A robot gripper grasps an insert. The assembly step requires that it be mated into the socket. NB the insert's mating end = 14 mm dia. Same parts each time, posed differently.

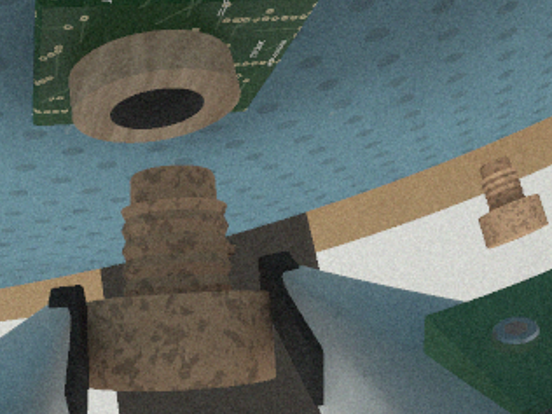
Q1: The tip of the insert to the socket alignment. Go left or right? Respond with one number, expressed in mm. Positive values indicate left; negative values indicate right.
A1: 1

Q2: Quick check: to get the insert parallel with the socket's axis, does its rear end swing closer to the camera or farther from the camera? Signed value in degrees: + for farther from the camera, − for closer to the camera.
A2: -2

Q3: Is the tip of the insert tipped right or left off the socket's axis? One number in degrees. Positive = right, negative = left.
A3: 6

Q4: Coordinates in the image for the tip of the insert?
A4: [172, 176]

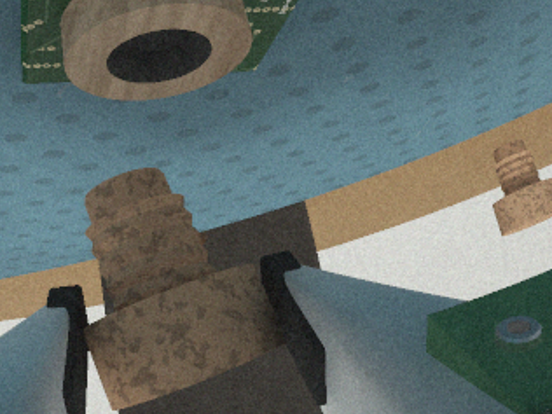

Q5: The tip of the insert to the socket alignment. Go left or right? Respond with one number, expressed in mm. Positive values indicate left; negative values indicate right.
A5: -9

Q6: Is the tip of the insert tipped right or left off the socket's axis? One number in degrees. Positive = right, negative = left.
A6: -13

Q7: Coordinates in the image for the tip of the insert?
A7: [123, 186]

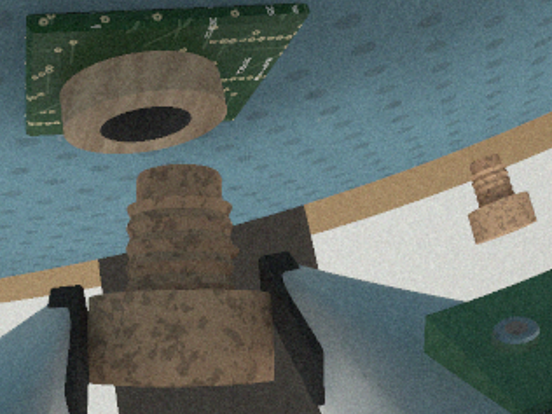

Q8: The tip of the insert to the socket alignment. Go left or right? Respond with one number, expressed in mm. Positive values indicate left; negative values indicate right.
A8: 4

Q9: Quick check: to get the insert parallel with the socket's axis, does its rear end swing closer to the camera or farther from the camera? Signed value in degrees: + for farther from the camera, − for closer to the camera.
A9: 1

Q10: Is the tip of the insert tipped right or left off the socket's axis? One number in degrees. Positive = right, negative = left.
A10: 9

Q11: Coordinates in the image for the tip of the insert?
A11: [178, 176]

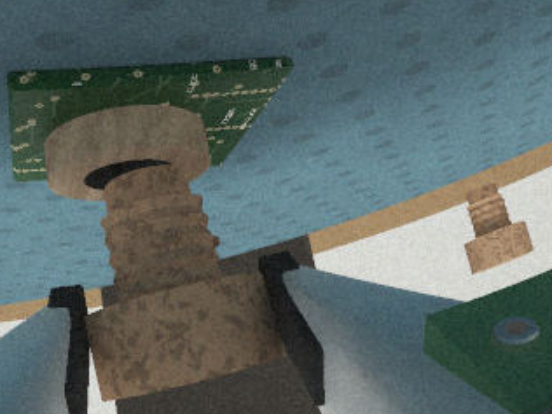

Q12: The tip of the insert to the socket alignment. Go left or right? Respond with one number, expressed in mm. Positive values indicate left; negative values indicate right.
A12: 2

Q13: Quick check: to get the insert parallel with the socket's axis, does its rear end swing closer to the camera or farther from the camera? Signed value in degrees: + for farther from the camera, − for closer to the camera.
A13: 0

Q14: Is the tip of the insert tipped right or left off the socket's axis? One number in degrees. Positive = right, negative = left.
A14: -5

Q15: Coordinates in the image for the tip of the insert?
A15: [143, 181]

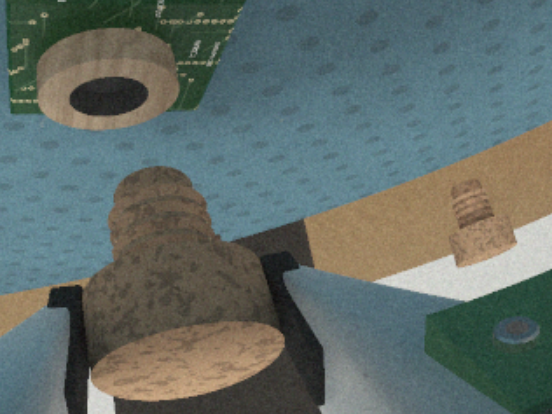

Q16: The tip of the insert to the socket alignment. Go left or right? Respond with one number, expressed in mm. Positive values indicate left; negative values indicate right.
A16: 6

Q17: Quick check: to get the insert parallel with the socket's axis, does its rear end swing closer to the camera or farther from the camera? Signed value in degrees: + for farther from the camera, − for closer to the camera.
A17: 17

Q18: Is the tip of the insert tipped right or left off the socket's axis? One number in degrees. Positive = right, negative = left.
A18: -3

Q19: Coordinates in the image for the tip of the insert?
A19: [152, 190]

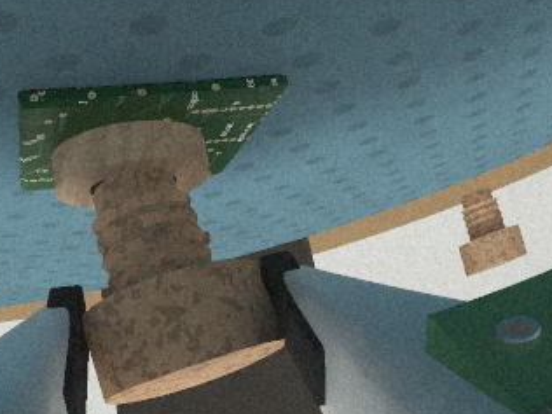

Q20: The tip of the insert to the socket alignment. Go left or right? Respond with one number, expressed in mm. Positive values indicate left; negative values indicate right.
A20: 0

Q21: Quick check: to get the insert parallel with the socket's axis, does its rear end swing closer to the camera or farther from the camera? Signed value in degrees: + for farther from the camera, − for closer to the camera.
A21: 7

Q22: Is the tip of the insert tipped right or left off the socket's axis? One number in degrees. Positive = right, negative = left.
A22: -9

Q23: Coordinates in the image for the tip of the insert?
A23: [131, 186]

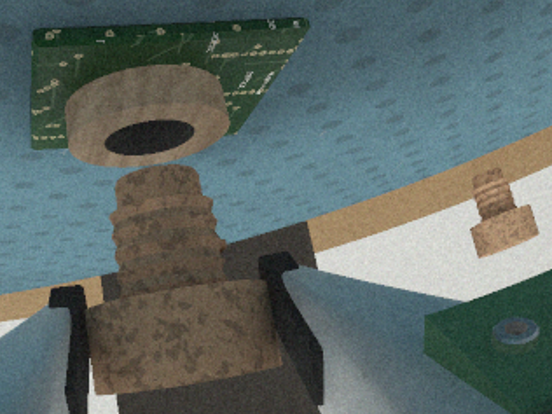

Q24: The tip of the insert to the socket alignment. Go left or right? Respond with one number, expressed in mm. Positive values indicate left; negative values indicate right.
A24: 0

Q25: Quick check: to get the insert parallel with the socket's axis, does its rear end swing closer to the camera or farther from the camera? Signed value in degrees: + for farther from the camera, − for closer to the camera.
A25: 0

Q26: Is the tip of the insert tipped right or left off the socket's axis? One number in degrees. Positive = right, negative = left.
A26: 0

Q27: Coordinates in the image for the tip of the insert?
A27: [156, 178]

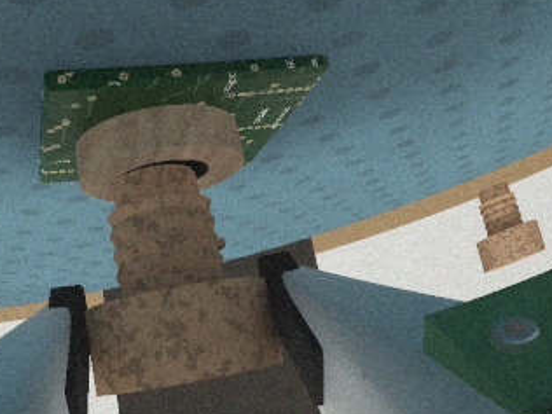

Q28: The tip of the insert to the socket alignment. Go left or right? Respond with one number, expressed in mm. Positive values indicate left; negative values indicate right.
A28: -2

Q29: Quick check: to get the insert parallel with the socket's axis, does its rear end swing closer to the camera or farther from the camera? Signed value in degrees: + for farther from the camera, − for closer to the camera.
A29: 1

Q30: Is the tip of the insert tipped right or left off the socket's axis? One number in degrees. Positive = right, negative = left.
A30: -1

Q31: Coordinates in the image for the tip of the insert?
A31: [153, 179]
